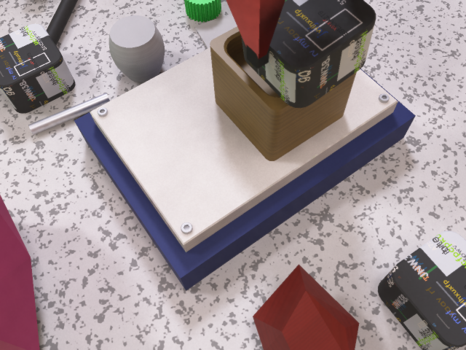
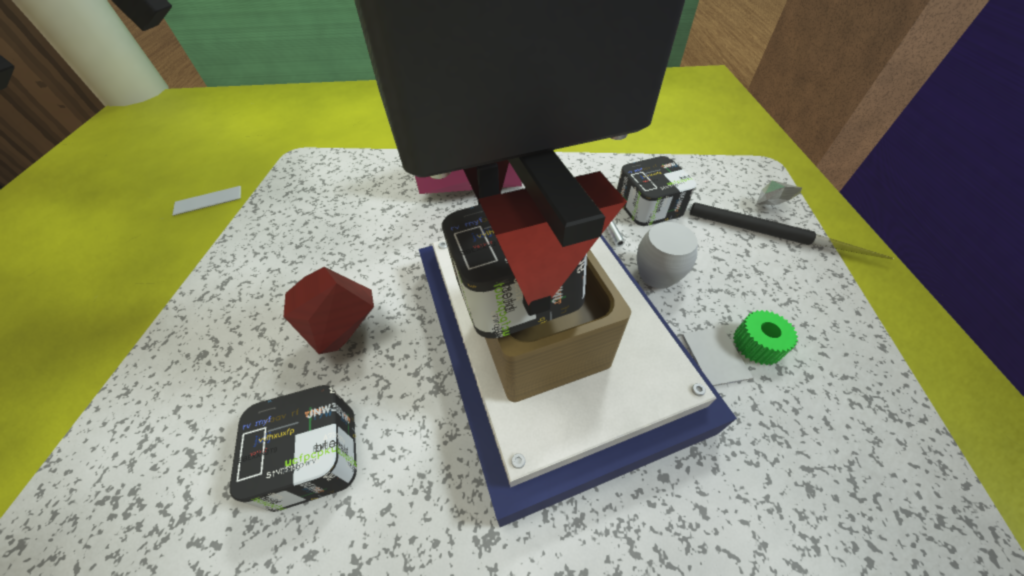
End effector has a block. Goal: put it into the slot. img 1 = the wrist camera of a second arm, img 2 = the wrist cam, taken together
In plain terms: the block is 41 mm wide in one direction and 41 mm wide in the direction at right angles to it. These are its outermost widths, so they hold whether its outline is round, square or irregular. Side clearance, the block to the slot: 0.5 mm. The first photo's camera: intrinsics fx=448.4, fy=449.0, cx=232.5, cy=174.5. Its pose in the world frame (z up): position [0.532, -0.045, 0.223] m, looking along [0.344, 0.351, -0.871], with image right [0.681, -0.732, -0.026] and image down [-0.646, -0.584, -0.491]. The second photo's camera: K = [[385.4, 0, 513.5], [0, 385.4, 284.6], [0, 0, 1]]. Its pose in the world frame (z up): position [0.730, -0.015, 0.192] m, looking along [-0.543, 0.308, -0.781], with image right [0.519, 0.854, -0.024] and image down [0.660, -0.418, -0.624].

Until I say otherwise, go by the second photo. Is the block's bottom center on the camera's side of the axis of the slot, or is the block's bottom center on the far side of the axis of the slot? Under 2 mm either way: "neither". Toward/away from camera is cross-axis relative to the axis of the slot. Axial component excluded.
Camera's side

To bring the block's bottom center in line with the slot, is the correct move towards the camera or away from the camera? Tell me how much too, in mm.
Away, 5.1 mm

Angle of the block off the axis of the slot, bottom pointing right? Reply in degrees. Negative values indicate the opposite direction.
4

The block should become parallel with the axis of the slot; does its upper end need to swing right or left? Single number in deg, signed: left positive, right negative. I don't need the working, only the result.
-4

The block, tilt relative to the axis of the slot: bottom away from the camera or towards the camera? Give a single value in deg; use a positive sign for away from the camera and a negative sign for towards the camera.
-6

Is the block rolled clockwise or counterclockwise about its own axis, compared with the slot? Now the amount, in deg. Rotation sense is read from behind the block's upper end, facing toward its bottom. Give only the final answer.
0°
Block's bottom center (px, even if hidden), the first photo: (303, 57)
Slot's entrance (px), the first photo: (284, 50)
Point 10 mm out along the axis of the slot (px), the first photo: (285, 33)
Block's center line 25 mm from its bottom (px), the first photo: (305, 15)
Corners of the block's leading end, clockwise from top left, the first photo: (239, 54), (309, 8), (370, 61), (297, 113)
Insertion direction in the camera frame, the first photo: [0.03, 0.49, 0.87]
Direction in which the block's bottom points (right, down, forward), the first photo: [0.11, 0.40, 0.91]
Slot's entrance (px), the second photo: (545, 284)
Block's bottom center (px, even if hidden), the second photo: (517, 287)
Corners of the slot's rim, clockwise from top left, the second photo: (478, 262), (570, 236), (618, 310), (513, 345)
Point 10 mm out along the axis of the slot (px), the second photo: (546, 268)
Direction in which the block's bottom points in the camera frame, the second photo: [0.09, 0.70, 0.71]
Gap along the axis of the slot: 4.8 mm
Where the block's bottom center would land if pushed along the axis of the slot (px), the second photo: (517, 294)
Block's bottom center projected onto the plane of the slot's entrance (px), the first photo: (302, 65)
